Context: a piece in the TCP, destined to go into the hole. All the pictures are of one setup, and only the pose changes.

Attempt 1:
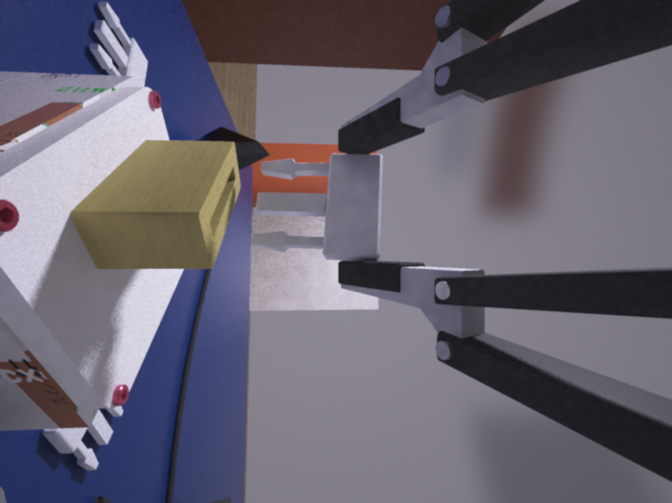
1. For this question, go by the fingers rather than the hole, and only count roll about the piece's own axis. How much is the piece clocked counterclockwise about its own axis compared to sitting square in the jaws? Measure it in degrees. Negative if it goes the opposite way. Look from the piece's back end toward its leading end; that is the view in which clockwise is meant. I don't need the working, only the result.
-15

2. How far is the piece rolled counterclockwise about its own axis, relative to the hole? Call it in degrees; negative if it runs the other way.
37

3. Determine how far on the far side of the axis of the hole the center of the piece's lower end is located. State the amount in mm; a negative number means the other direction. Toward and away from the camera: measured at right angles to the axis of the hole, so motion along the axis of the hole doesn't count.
16.1

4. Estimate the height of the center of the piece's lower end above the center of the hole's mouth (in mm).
8.7 mm

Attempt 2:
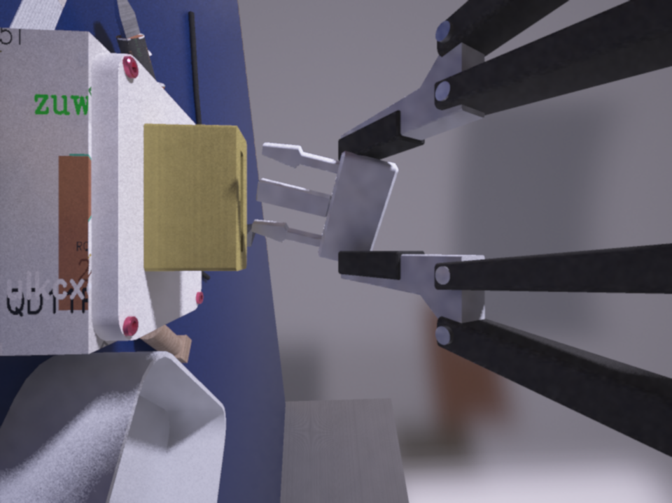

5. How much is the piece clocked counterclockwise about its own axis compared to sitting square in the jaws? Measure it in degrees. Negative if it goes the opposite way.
28

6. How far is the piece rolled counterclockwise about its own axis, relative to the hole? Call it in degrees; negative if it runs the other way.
28

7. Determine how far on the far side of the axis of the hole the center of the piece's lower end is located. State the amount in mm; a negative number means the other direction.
-5.4

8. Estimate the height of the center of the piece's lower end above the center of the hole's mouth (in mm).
7.2 mm

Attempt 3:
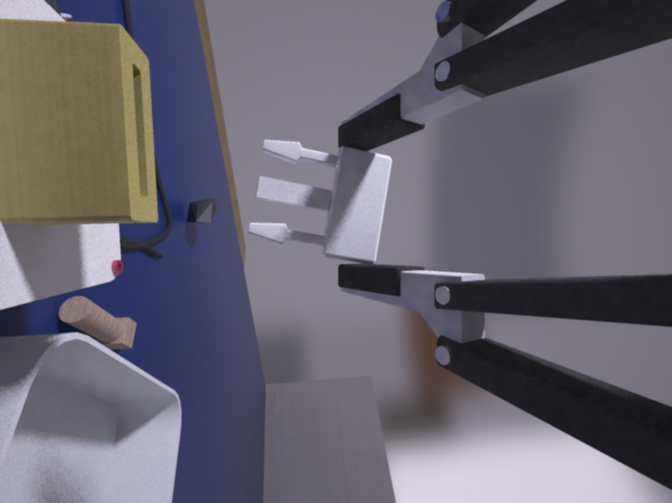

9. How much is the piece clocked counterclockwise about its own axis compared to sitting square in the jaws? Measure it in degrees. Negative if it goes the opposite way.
0

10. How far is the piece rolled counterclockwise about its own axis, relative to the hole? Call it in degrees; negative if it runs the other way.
-3

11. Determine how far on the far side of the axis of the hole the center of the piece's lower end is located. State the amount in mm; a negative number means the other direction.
12.6

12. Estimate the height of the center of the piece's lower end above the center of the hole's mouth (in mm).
31.9 mm

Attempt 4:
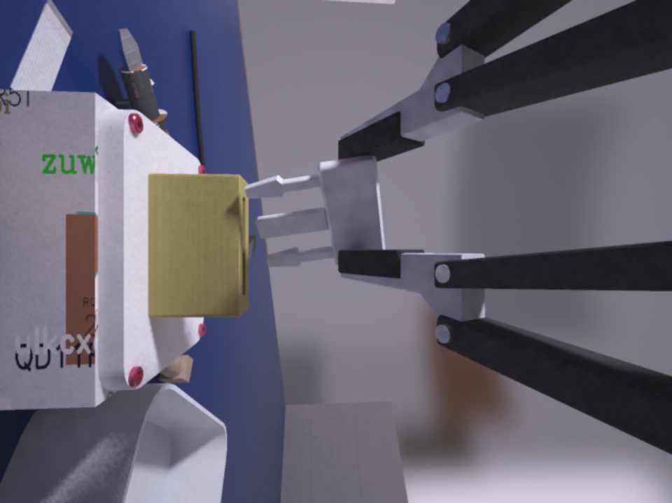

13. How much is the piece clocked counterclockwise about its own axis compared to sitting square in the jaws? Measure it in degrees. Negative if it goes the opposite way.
31

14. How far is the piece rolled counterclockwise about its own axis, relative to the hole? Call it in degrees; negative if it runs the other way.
30

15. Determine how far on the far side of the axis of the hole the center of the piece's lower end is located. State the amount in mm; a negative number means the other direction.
-3.1

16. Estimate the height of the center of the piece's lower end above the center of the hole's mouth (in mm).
6.2 mm

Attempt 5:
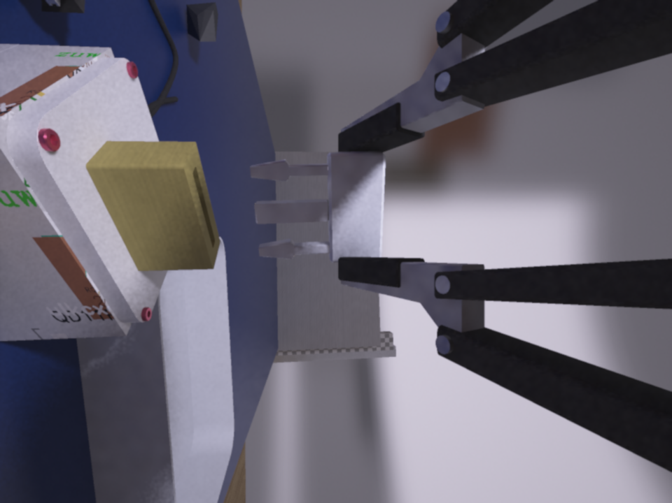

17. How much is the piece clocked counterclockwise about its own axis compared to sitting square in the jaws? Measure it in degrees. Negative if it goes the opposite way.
22

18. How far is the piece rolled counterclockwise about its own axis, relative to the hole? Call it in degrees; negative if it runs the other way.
-21

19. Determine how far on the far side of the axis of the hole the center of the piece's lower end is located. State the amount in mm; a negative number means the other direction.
-19.1

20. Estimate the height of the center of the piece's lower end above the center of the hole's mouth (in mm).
23.4 mm

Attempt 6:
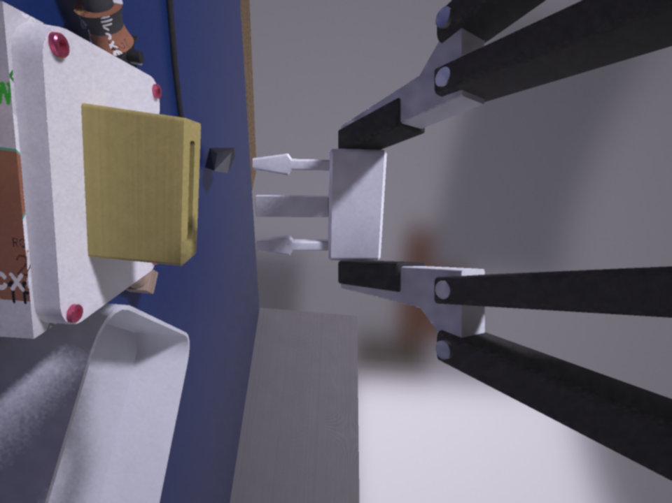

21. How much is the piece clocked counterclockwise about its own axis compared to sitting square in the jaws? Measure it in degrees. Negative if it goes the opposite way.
17

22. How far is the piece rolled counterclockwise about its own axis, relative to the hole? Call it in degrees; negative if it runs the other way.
2

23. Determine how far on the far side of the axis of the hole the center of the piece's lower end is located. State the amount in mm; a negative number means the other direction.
-7.3

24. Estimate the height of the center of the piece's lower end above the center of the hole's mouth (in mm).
25.3 mm

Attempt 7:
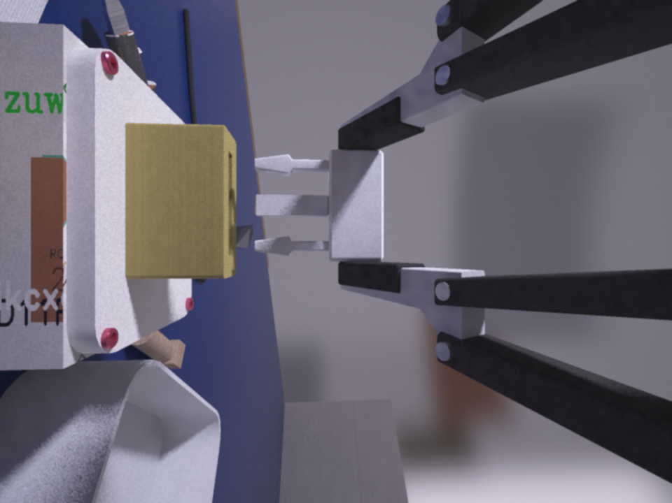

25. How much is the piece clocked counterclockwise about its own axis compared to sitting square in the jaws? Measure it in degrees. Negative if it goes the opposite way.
0

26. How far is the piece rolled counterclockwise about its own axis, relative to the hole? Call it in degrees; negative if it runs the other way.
0

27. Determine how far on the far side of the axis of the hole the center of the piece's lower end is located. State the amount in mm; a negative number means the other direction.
0.0

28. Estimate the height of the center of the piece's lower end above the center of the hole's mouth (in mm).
9.2 mm

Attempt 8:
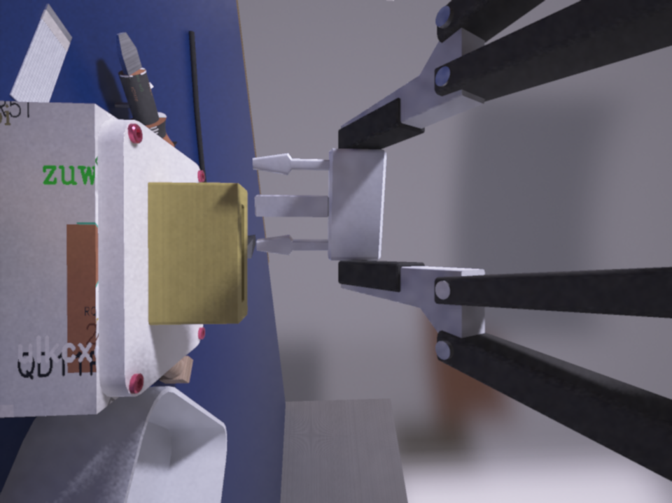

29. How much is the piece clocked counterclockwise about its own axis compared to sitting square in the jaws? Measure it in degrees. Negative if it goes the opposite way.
16

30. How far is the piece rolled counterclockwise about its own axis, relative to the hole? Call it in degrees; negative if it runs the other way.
15

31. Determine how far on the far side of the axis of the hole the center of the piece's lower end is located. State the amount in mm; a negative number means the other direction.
-9.1

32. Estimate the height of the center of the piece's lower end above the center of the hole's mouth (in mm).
6.6 mm
